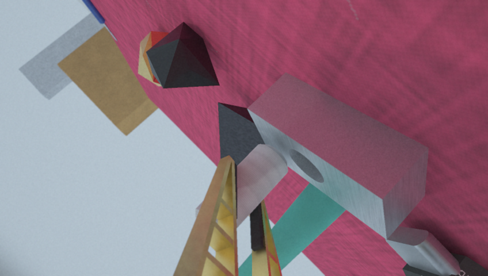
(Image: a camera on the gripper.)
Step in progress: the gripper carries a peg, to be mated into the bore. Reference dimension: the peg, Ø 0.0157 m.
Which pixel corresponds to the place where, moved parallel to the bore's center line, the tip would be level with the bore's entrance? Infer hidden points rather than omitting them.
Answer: [279, 151]

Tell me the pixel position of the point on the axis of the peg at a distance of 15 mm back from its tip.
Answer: [250, 182]

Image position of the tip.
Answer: [275, 155]

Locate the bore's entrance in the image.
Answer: [305, 165]

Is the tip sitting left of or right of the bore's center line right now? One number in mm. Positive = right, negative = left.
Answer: -10.7

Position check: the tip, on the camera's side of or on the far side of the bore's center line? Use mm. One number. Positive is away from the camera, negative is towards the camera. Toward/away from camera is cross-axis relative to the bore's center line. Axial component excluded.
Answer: 11.7

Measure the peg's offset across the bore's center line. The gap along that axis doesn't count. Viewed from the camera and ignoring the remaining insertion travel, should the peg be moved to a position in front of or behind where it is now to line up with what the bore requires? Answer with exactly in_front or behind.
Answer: in_front

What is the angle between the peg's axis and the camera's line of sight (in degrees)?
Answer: 69

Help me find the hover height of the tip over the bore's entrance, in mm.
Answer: 2.4

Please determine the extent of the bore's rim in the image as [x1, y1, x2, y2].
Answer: [288, 148, 323, 182]

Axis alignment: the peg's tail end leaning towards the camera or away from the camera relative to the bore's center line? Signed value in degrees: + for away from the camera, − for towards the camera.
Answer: -8

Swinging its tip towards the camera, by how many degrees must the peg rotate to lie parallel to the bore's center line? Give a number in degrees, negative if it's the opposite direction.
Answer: 8

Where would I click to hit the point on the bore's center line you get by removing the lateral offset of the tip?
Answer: [301, 170]

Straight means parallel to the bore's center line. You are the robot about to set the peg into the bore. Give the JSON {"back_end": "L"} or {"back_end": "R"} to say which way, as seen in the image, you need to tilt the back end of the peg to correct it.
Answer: {"back_end": "L"}

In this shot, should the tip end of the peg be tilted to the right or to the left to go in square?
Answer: It should be tilted to the right.

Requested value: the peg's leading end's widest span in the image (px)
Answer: 30

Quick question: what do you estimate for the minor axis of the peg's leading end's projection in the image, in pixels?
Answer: 11

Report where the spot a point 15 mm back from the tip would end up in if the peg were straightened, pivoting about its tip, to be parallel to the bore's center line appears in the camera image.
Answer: [248, 182]
